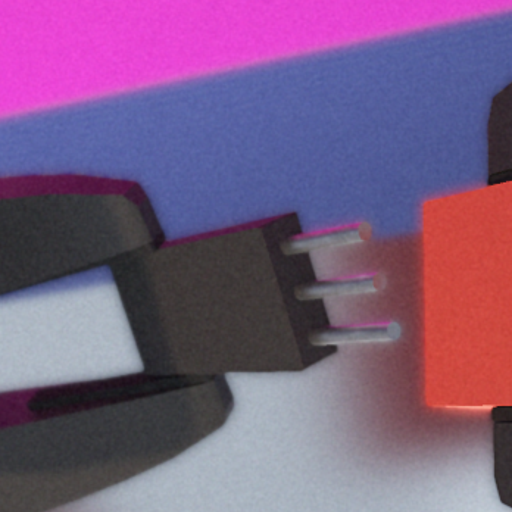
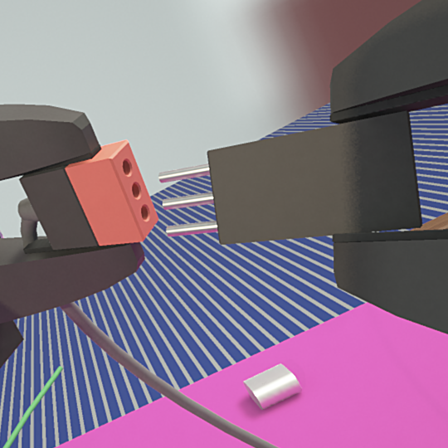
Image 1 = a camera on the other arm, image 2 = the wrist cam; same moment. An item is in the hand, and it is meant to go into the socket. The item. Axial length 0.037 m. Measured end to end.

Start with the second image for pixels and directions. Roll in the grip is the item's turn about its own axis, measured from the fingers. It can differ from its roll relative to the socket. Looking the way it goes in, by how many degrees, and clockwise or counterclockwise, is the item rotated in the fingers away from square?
It's rotated 10° counterclockwise away from square.
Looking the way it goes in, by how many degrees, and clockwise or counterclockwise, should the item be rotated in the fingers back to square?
It should be rotated 10° clockwise back to square.
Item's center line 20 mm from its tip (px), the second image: (282, 187)
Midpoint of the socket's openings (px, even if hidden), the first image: (448, 307)
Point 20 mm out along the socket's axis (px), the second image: (241, 172)
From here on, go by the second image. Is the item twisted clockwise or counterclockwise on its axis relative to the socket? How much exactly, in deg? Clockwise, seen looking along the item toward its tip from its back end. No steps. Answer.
25° clockwise
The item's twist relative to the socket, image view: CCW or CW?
CW
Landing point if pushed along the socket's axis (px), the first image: (436, 272)
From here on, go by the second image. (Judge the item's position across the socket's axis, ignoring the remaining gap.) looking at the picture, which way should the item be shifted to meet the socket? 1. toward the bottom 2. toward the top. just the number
2
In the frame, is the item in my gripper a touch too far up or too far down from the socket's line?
down
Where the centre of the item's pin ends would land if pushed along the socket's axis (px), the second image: (138, 208)
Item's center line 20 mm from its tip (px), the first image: (232, 299)
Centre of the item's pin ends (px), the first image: (380, 281)
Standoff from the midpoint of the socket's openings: 5 mm
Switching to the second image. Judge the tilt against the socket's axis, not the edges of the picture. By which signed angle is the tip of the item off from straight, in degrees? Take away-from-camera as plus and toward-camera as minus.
-6°
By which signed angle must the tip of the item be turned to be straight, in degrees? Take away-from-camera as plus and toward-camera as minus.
+6°
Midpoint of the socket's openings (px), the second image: (136, 190)
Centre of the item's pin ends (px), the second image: (164, 204)
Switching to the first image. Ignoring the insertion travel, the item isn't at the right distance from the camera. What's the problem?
It's too close to the camera.
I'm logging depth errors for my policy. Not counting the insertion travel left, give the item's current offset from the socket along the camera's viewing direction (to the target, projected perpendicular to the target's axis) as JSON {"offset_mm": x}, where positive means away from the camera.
{"offset_mm": -1}
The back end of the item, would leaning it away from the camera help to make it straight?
No
